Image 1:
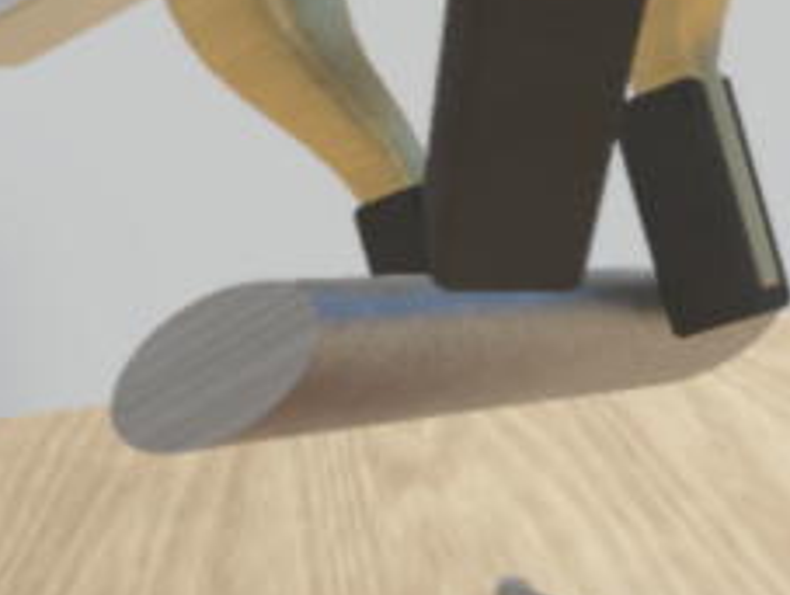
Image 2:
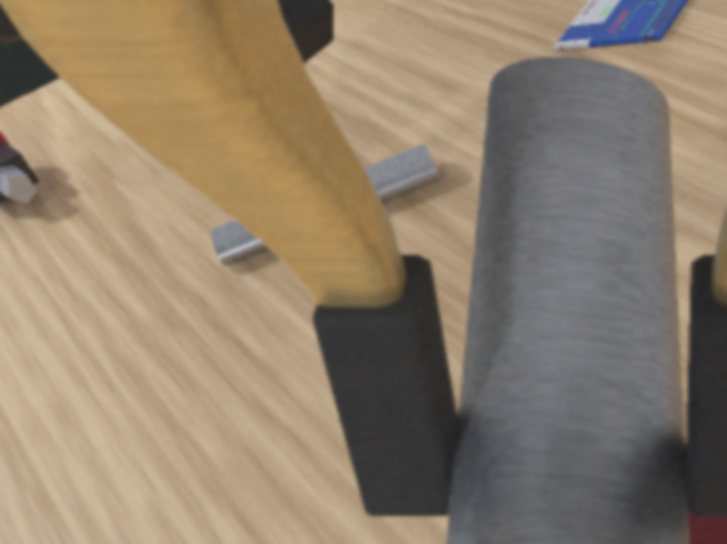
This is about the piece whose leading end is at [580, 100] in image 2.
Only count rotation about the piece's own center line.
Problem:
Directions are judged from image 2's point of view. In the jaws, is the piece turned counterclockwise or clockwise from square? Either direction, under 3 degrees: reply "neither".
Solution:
clockwise
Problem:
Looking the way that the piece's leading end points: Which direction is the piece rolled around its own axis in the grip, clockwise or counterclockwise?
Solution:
clockwise
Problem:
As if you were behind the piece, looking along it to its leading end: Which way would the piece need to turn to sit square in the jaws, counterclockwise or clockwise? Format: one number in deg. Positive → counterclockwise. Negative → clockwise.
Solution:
+9
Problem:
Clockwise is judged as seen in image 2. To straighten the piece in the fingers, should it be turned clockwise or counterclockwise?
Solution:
counterclockwise
